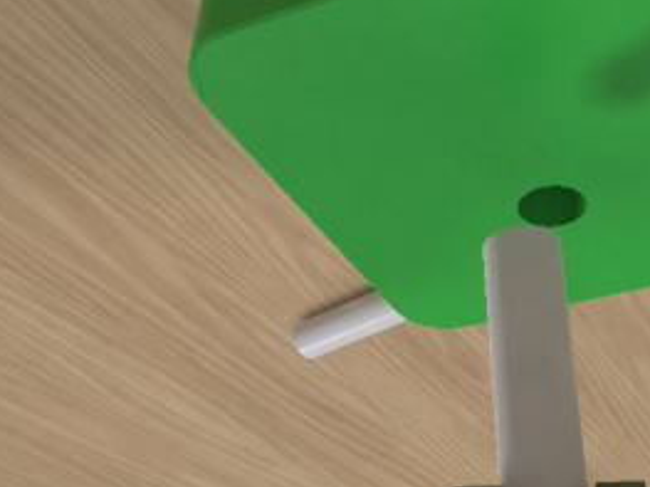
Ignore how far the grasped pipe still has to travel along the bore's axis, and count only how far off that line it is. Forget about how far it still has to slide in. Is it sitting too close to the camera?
Yes

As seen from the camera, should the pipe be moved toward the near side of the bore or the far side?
far

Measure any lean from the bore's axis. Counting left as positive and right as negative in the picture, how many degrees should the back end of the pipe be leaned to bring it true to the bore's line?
2°

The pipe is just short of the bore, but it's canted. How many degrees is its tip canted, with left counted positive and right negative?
+2°

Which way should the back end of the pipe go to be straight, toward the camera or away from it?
Toward the camera, by 5°.

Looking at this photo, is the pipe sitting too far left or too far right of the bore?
It's sitting too far left.

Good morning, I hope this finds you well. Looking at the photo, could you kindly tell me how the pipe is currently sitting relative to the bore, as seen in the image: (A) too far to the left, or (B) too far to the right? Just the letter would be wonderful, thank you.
A

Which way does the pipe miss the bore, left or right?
left
